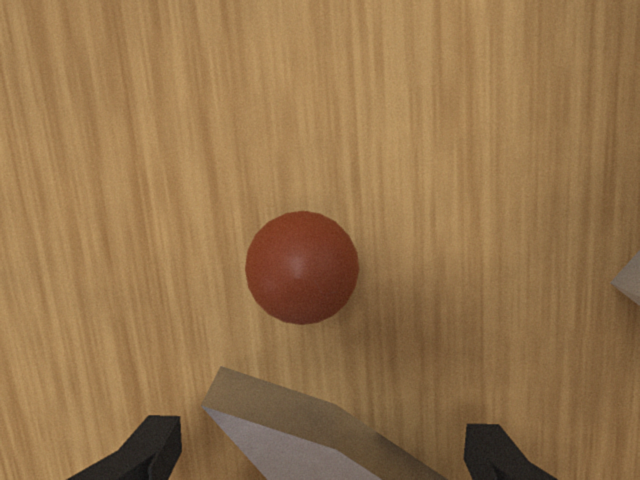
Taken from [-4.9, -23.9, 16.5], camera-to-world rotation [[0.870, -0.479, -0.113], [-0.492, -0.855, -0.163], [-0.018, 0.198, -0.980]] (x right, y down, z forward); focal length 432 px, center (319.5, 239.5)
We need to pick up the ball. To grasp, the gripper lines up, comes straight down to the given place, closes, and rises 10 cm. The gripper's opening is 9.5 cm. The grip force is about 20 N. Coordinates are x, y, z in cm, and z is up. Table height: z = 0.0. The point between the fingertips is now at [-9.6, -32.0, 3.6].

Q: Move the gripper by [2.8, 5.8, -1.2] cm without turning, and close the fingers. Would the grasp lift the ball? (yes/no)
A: yes
